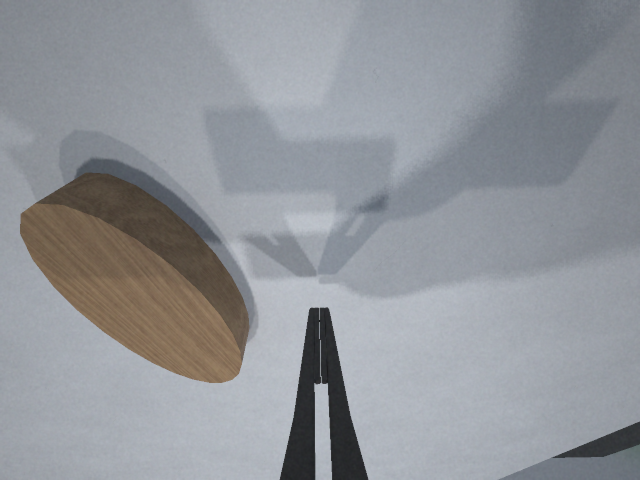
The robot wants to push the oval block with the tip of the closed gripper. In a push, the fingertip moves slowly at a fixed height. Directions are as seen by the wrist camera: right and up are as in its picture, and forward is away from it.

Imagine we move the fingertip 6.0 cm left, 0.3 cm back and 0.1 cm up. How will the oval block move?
It slides along with almost no turn.
